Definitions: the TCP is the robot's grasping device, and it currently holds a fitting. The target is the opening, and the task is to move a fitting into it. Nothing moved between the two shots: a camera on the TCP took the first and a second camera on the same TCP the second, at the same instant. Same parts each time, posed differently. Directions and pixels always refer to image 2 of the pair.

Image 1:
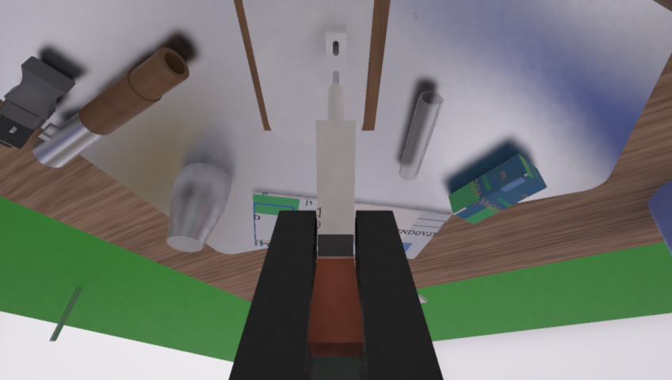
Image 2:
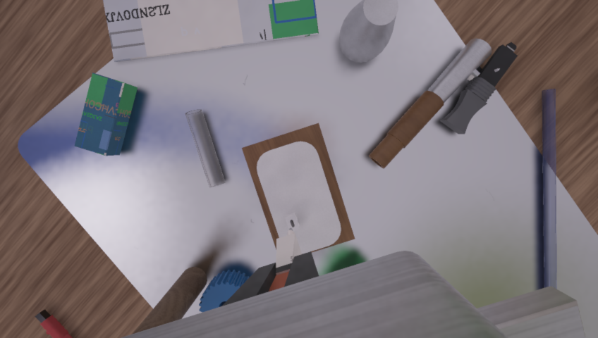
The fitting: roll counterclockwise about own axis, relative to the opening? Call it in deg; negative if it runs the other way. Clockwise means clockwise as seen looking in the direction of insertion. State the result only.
0
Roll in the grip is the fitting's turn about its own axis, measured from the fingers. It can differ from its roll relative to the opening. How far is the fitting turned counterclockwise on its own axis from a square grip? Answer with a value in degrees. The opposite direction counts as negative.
0
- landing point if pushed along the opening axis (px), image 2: (292, 223)

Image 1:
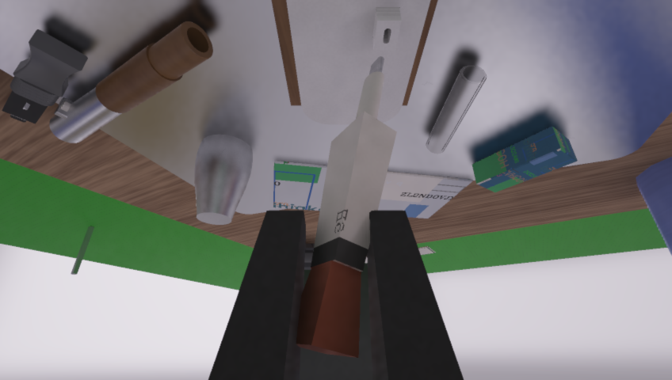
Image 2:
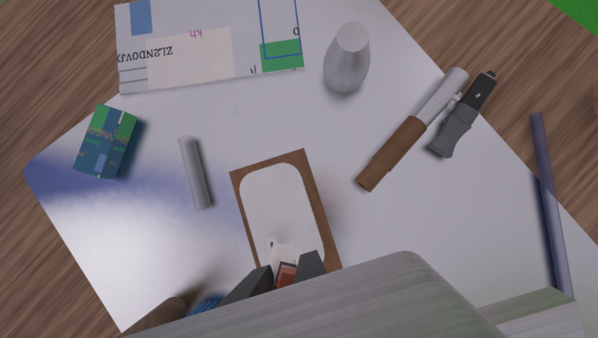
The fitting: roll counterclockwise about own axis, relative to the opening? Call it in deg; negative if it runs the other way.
-32
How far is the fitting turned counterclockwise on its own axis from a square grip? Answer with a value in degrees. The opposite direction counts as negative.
-32
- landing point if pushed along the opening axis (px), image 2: (277, 244)

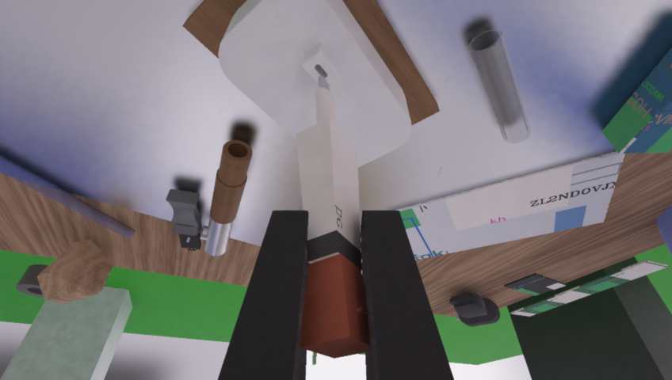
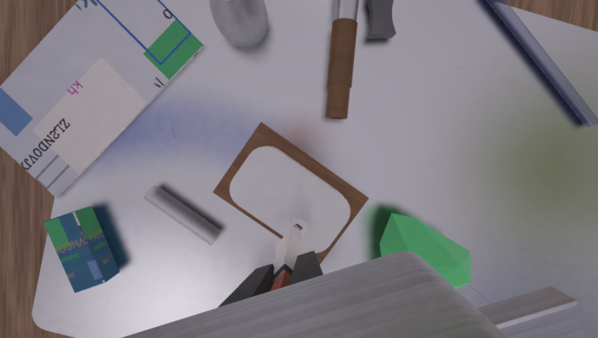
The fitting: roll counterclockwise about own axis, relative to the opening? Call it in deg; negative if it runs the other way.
-7
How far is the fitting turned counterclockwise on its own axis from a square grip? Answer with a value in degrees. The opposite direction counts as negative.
30
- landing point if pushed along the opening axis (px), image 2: (296, 225)

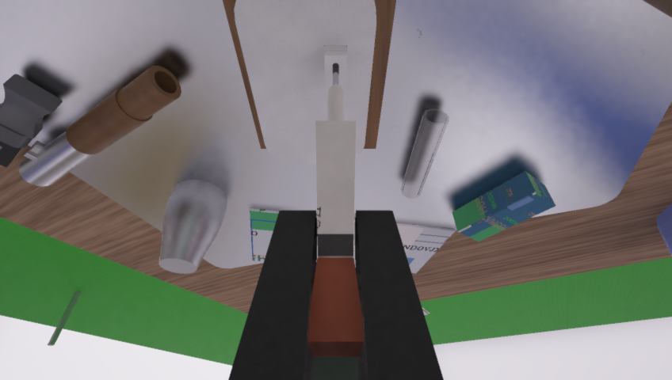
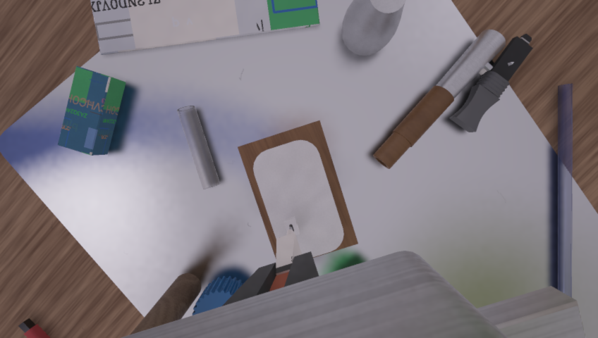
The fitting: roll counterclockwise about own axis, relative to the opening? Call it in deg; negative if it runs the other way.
0
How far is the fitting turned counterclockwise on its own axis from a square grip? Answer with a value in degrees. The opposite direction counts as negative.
0
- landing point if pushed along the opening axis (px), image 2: (291, 228)

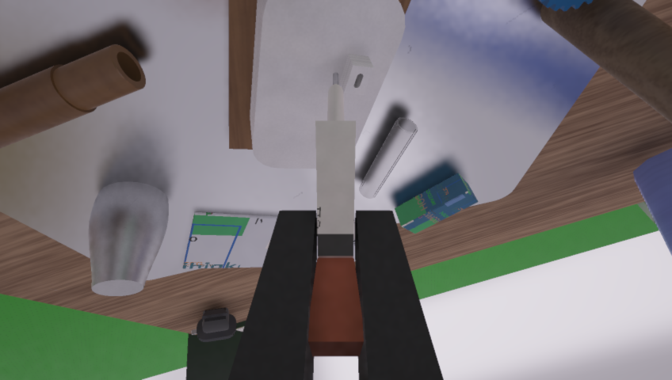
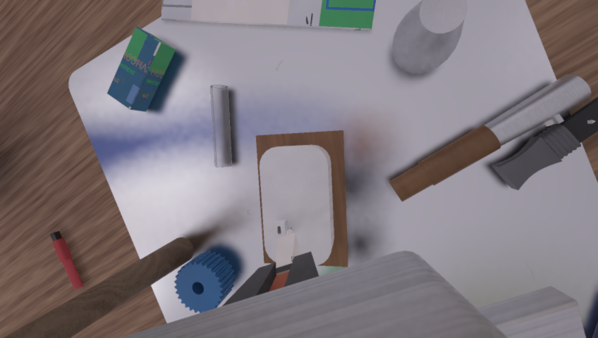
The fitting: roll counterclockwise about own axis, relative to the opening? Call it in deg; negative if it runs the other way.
15
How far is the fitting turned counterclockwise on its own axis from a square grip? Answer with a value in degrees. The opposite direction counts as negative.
0
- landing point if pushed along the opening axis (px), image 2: (291, 230)

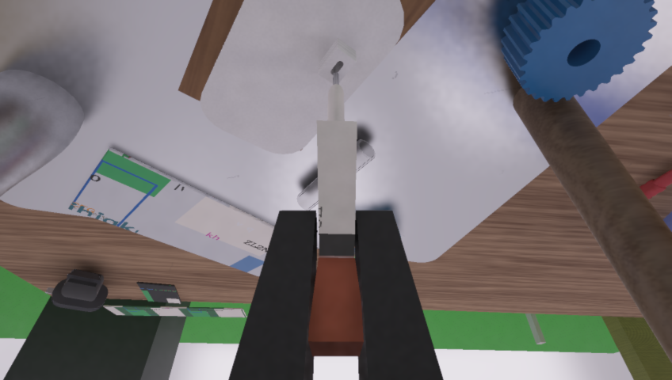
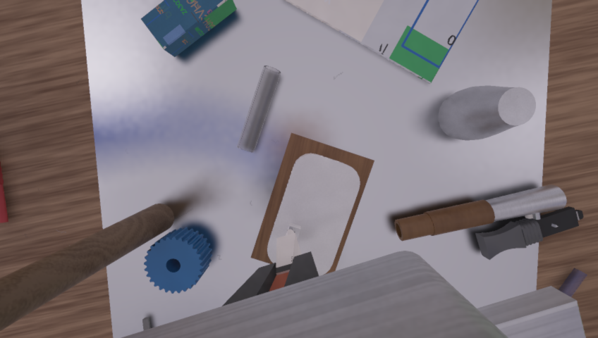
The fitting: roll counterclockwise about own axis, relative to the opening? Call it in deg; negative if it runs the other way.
34
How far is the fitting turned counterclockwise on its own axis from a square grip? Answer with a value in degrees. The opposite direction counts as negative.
-2
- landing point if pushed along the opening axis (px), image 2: (291, 230)
